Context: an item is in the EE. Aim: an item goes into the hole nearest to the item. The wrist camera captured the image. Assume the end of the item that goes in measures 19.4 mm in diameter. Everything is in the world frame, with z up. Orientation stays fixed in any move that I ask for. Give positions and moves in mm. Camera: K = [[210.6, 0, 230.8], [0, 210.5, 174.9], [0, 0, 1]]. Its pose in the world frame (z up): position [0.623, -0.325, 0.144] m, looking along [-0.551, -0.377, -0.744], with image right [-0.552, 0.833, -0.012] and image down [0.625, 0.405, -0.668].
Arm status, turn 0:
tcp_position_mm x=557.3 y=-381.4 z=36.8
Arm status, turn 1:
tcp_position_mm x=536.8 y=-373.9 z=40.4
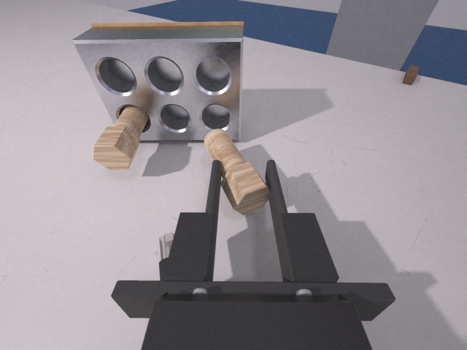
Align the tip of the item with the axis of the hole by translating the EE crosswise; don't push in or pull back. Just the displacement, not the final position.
x=0.1 y=-0.2 z=4.6

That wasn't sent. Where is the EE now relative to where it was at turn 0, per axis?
x=-20.5 y=7.5 z=3.6

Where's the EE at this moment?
x=536.8 y=-373.9 z=40.4
